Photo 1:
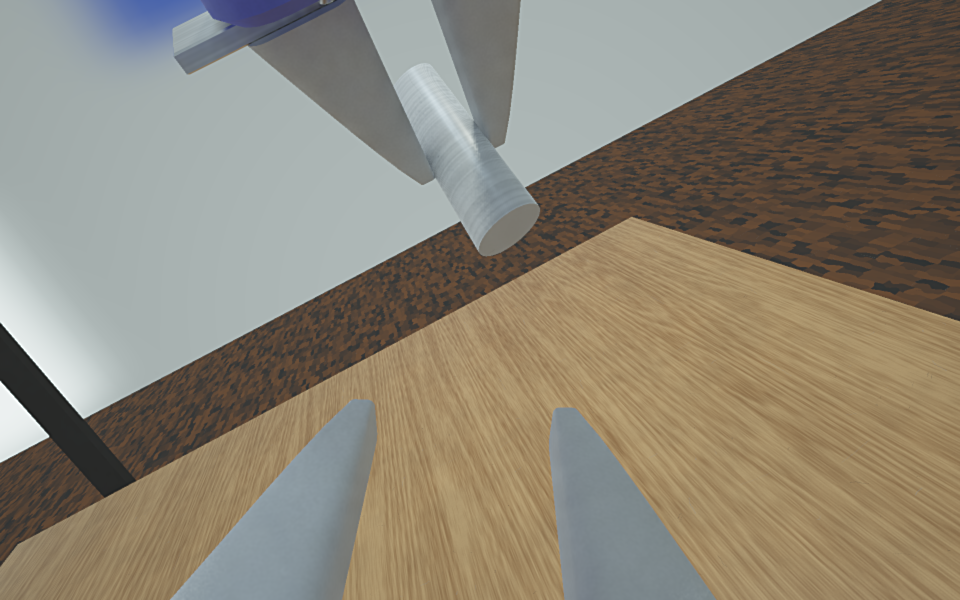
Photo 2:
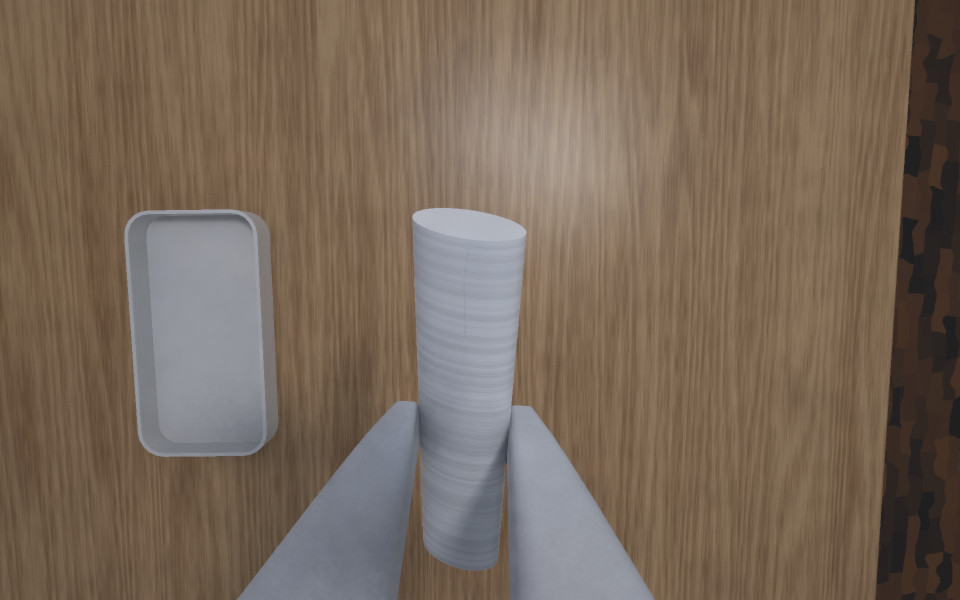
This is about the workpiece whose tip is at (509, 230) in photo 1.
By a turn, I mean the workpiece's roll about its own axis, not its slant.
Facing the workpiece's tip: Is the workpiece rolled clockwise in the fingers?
No
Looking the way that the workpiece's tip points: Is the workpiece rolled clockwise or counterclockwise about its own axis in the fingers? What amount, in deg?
18.2 degrees clockwise
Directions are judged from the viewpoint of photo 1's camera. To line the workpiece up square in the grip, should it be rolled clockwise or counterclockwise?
Clockwise
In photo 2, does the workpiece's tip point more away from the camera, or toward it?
Away
